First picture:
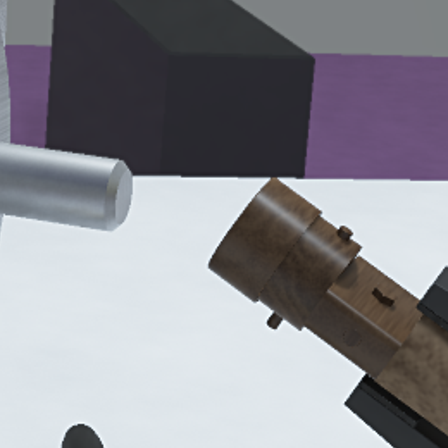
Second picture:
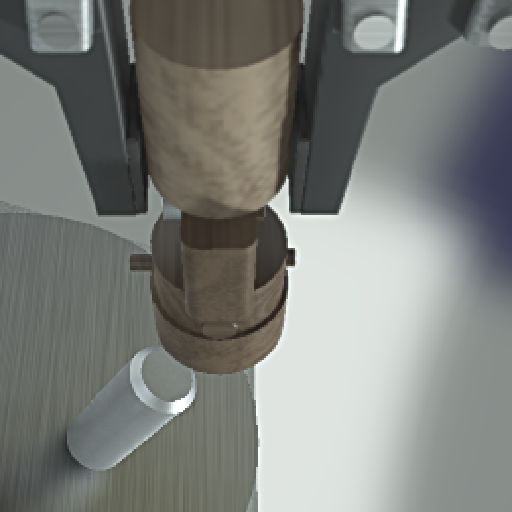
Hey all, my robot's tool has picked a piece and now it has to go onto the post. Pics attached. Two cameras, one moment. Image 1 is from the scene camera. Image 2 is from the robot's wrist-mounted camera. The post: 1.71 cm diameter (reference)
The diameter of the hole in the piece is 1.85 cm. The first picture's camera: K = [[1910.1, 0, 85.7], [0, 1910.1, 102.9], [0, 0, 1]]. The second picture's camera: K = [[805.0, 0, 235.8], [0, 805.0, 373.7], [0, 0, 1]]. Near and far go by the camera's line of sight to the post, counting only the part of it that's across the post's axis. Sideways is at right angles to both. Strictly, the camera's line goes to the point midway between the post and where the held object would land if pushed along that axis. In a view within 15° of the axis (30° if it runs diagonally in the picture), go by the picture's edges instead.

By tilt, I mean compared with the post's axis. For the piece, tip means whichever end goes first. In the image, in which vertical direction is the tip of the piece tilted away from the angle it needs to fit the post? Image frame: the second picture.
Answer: Down
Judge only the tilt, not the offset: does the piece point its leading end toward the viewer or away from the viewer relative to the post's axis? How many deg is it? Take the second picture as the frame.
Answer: away, 18°
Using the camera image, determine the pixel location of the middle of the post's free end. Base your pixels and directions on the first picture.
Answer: (124, 197)
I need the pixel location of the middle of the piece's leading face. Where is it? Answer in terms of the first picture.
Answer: (240, 222)
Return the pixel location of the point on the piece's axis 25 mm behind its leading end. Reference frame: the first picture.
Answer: (328, 287)
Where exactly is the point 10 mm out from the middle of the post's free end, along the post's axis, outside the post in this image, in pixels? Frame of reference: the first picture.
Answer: (164, 203)
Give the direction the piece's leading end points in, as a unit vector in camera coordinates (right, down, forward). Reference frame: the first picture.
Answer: [-0.79, -0.58, 0.19]
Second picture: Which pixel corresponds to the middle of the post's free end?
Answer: (167, 375)
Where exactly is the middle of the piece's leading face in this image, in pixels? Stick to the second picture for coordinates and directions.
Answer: (219, 318)
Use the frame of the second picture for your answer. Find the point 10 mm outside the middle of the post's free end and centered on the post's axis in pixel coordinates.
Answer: (186, 357)
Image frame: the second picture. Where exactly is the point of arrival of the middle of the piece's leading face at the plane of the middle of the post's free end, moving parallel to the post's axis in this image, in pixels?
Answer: (161, 373)
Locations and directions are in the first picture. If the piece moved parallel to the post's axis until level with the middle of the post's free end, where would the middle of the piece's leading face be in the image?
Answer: (123, 203)
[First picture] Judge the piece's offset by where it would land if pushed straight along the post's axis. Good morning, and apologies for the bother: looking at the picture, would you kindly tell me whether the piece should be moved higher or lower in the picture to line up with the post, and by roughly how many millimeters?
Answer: Higher, by 1.6 mm
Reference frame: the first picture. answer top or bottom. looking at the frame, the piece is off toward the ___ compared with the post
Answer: bottom
